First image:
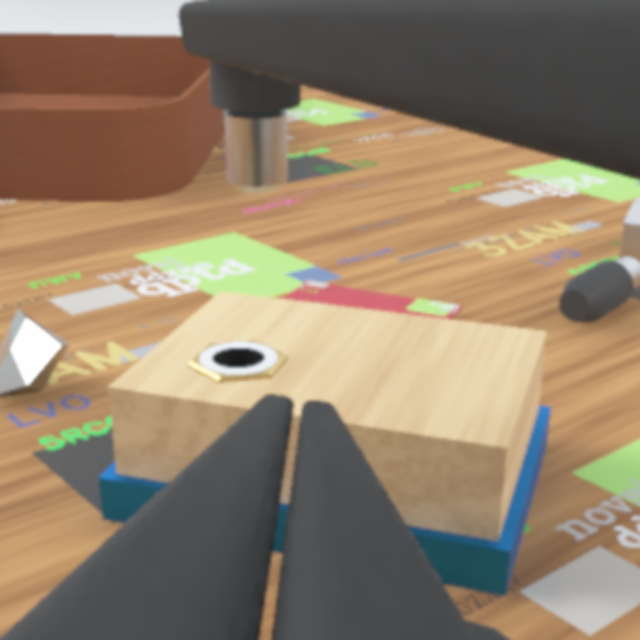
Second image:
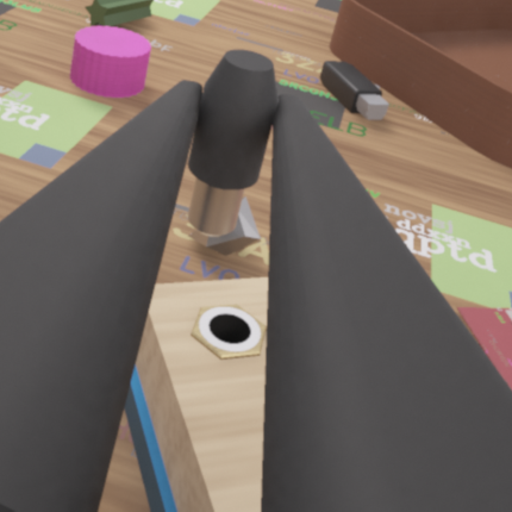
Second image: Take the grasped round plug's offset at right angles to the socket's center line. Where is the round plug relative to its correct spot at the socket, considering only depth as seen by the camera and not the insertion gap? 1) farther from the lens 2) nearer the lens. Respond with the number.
2

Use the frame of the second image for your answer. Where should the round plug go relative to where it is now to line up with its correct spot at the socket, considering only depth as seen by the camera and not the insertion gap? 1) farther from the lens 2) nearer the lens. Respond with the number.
1

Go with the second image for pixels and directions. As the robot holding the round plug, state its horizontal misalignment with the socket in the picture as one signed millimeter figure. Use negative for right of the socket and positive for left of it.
+9.9 mm
